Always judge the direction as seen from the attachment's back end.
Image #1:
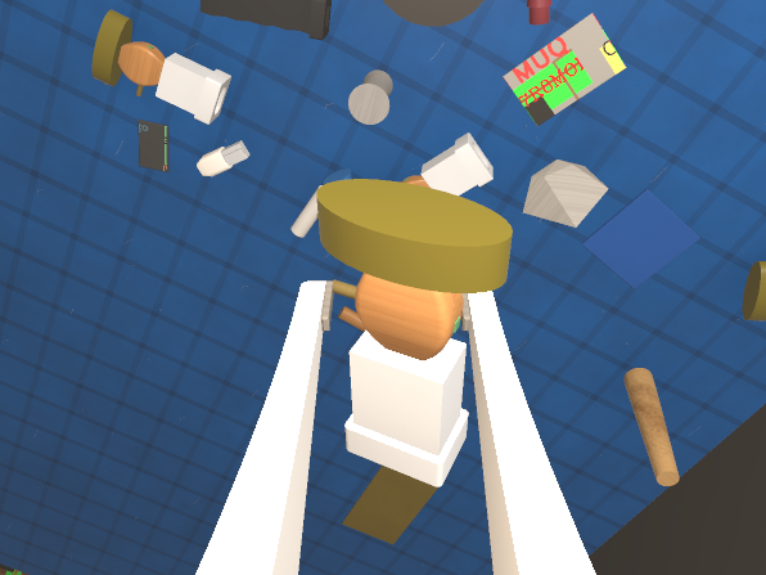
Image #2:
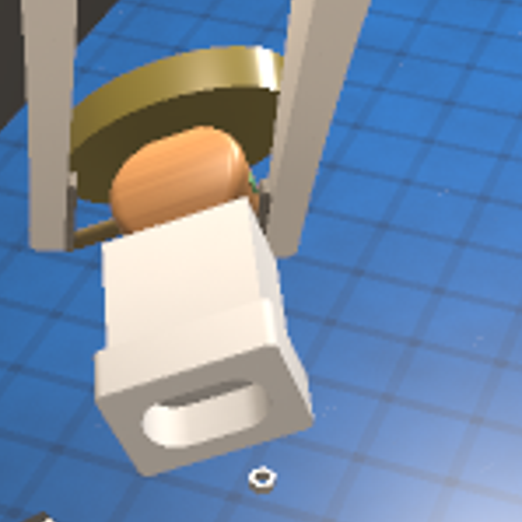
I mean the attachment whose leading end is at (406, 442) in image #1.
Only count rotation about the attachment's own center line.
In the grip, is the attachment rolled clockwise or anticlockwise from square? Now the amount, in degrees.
25.8 deg clockwise
